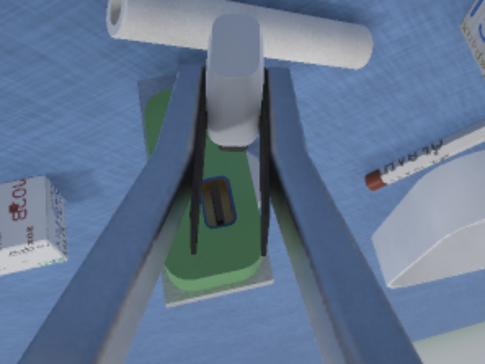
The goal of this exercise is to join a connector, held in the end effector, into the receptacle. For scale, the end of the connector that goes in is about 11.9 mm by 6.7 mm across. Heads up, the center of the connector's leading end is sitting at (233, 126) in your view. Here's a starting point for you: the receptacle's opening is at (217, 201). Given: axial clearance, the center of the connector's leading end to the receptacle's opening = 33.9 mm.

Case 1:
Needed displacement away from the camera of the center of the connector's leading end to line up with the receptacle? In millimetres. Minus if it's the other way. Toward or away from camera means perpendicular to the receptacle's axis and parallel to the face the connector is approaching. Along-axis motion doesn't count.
-5
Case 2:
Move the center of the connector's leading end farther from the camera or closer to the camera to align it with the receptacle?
closer
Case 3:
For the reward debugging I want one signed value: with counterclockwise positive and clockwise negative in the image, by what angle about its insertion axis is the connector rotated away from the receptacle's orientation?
-13°
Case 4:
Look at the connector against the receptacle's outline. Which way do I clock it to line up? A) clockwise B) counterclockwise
B
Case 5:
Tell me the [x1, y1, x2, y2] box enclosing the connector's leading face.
[217, 102, 249, 152]
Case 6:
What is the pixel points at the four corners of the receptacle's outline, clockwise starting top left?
(200, 182), (226, 177), (235, 221), (208, 227)
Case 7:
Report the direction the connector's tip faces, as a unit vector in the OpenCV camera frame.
[-0.06, 0.55, 0.83]
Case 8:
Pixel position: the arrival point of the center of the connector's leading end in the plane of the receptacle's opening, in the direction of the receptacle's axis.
(231, 181)
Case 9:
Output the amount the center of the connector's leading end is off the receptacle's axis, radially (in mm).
7
